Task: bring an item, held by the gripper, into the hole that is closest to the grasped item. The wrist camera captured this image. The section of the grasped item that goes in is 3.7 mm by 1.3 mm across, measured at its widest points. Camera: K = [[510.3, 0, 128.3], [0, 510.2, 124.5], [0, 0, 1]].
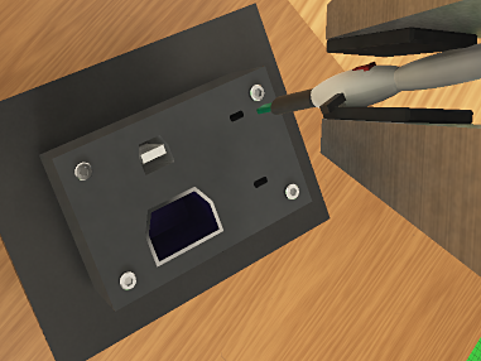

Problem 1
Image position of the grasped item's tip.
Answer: (261, 109)

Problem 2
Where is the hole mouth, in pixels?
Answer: (236, 116)

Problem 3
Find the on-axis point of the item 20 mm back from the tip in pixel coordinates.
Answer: (339, 92)

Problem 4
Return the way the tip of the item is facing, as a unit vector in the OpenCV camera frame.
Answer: [-0.61, 0.16, 0.78]

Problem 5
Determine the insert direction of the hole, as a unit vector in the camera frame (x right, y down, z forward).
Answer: [-0.33, 0.01, 0.94]

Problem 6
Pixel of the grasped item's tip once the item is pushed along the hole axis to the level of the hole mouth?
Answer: (236, 110)

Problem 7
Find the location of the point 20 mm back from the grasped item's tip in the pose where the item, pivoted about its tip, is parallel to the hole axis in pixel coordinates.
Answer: (318, 105)

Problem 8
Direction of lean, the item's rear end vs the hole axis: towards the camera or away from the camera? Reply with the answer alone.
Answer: away

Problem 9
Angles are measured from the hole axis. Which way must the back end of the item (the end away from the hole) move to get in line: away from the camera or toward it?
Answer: Toward it

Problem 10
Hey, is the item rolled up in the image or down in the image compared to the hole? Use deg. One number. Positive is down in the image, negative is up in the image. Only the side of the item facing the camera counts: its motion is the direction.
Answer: 1

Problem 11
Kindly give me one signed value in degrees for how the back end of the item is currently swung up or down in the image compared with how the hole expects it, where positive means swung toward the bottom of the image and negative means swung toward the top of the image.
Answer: -8°

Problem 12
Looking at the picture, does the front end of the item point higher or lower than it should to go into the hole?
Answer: lower

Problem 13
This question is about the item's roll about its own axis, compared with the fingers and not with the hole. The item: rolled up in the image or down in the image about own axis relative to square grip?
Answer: down
